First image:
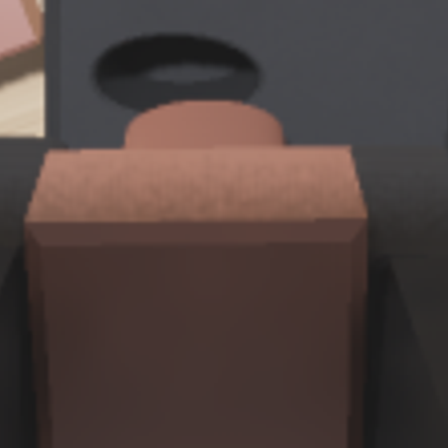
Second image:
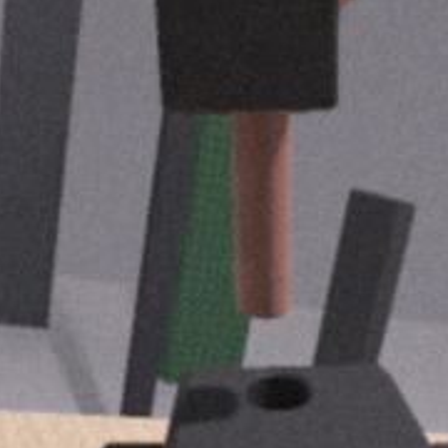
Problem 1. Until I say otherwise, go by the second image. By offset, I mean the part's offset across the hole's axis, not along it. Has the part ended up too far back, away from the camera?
No
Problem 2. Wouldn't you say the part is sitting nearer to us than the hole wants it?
Yes
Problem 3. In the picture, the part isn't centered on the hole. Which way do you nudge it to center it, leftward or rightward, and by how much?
Rightward, 1.6 mm
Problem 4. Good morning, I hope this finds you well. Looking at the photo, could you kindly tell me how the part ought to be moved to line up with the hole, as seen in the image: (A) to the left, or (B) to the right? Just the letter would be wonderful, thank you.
B
